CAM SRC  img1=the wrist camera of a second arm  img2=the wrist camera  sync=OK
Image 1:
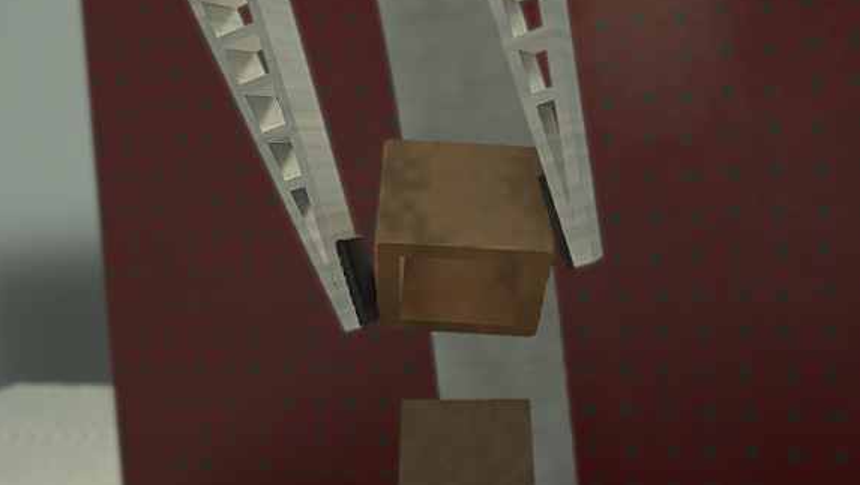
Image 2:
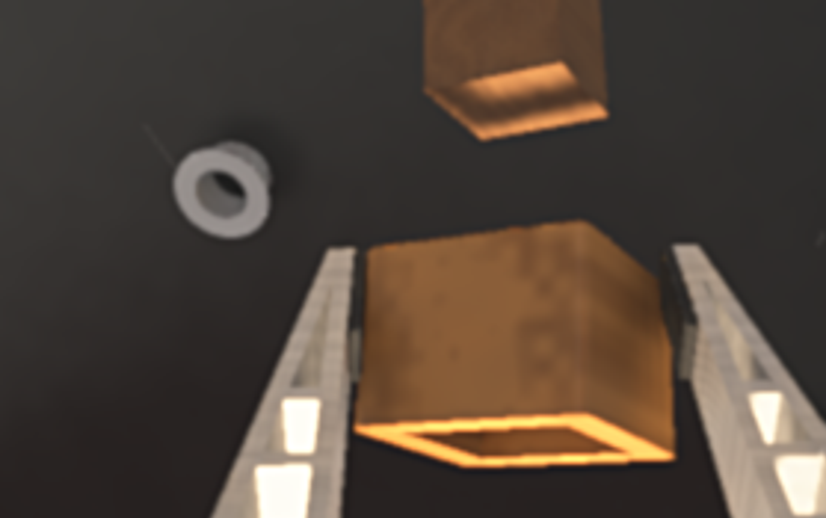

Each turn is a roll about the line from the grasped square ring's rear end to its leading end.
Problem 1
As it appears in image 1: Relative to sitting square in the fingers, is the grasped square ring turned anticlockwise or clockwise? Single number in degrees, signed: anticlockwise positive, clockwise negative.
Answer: -29

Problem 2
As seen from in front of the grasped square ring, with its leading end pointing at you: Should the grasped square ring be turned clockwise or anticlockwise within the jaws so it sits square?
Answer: anticlockwise

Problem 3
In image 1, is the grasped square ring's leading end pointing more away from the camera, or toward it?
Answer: toward
